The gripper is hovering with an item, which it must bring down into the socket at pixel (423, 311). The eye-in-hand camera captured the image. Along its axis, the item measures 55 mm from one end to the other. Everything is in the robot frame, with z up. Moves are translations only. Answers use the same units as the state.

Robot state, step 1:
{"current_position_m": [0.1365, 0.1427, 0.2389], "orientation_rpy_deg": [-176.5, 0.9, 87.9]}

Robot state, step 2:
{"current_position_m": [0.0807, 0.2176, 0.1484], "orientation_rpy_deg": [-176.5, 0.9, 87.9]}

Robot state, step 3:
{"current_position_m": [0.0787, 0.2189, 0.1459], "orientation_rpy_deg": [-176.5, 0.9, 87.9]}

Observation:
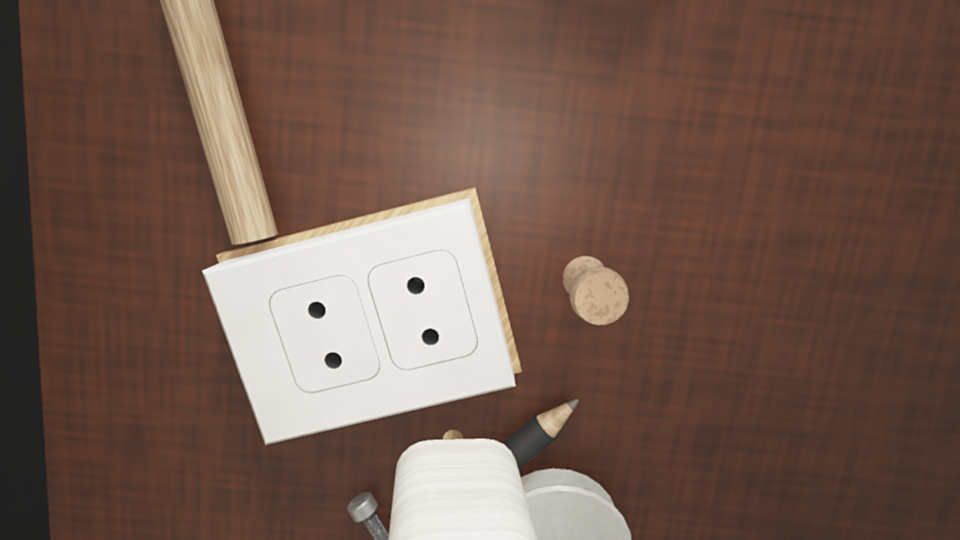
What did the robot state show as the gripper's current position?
[0.0787, 0.2189, 0.1459]
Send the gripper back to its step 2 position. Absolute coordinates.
[0.0807, 0.2176, 0.1484]
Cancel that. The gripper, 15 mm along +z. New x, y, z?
[0.0787, 0.2189, 0.1609]
